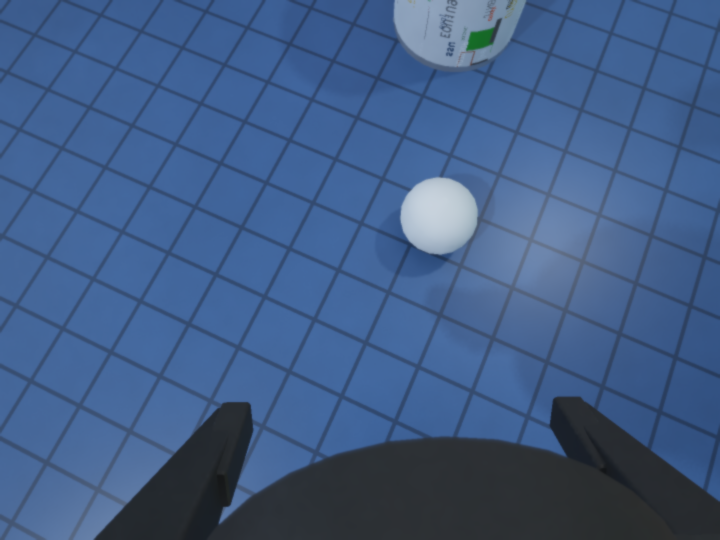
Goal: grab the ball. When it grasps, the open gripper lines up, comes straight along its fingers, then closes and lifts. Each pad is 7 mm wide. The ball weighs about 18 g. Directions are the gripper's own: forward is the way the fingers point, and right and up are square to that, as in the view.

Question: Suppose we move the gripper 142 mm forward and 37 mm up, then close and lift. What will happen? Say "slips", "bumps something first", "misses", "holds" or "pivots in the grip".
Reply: bumps something first

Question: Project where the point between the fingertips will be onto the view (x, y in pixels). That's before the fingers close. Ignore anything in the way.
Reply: [378, 179]

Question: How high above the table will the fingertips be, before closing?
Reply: 29 mm
